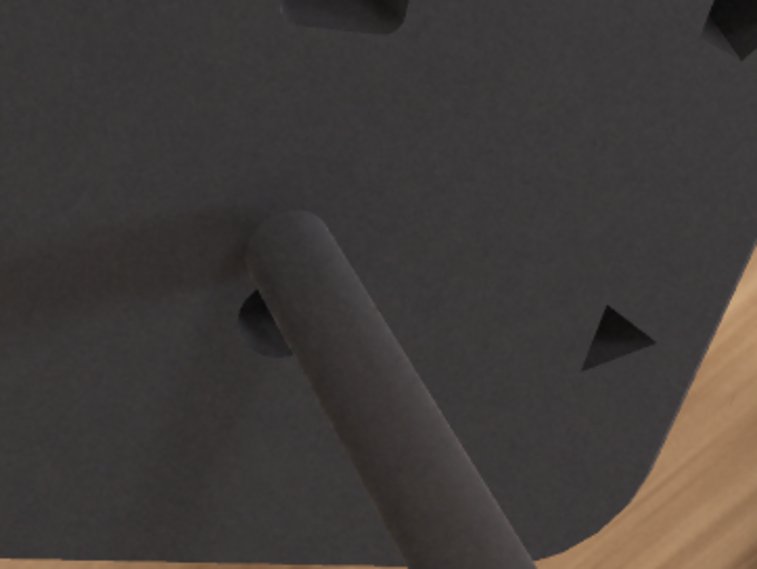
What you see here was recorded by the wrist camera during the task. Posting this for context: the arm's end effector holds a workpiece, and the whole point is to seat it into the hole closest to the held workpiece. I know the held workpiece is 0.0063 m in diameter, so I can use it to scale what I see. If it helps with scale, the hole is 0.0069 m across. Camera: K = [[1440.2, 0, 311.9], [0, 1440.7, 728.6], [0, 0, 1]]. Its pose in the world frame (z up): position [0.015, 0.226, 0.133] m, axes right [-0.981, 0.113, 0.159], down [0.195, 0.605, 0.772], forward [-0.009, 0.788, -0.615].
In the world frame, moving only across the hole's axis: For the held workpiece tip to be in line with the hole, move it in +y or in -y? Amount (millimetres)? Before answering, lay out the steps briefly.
Move right ≈ -1.6 mm, along [-1.00, -0.08, 0.00]
Move away from the camera ≈ 7.2 mm, along [-0.08, 1.00, 0.00]
y: -1.6 × -0.08 + 7.2 × 1.0 = 7.3 mm
Answer: +y, 7.3 mm
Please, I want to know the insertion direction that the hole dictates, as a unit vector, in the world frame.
[0.00, 0.00, -1.00]
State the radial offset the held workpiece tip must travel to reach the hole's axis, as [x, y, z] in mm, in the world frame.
[1.0, 7.3, 0.0]
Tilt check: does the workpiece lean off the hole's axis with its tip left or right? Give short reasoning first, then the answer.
Tip at (288, 251)
30 mm back along its center line: (447, 527)
If it were straight, that would be at (365, 545)
The difference has a component of 84.3 px right
At about 17.27 px/mm, that's 84.3 / 17.27 = 4.9 mm
Its back end leans asin(4.9 / 30) = 9° that way, so its tip points left
Answer: left
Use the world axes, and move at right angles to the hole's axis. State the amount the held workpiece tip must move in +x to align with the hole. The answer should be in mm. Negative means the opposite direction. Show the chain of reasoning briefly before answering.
Move right ≈ -1.6 mm, along [-1.00, -0.08, 0.00]
Move away from the camera ≈ 7.2 mm, along [-0.08, 1.00, 0.00]
x: -1.6 × -1.0 + 7.2 × -0.08 = 1.0 mm
Answer: 1.0
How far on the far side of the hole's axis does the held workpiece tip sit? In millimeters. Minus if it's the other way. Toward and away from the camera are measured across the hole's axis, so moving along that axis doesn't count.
-7.2
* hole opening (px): (282, 319)
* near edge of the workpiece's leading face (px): (279, 213)
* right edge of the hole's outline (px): (326, 307)
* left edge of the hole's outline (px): (238, 331)
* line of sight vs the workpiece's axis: 36°
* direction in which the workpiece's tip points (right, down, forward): [-0.32, -0.74, 0.60]
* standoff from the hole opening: 2.4 mm
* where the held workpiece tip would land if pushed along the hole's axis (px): (283, 232)
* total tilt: 9°
